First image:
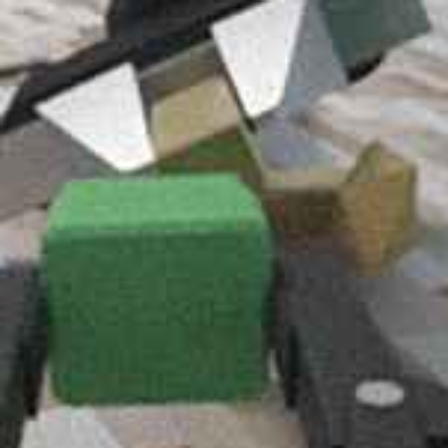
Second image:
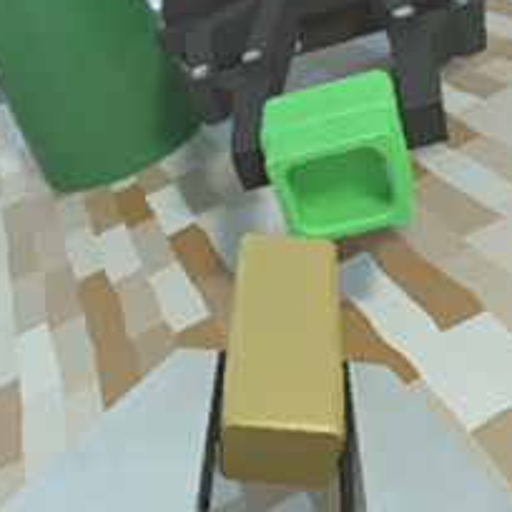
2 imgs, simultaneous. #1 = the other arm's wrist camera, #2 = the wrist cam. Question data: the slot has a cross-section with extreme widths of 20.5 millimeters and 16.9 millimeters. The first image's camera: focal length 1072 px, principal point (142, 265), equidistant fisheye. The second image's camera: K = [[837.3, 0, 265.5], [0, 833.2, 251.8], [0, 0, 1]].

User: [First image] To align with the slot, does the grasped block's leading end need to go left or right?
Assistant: left
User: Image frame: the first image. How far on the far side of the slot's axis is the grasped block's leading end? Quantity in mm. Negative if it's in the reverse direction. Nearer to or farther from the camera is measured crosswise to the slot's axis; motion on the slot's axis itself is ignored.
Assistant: -2.9
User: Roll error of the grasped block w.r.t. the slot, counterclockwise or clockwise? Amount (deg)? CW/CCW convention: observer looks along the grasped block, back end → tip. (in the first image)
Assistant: clockwise, 23°
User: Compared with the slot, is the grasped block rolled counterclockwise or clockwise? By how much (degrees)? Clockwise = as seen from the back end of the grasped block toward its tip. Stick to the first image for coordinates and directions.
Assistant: clockwise, 23°
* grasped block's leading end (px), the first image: (211, 174)
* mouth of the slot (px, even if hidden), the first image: (155, 249)
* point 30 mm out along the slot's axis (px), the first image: (153, 191)
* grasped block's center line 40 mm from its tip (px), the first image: (199, 124)
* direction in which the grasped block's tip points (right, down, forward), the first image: [0.00, 0.34, -0.94]
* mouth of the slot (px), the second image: (340, 192)
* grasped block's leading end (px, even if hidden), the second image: (285, 264)
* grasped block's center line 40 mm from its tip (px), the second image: (280, 432)
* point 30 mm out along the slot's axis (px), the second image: (344, 281)
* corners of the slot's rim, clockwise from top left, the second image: (282, 171), (378, 147), (396, 212), (305, 234)
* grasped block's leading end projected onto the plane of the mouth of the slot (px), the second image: (288, 189)
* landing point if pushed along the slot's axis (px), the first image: (221, 222)
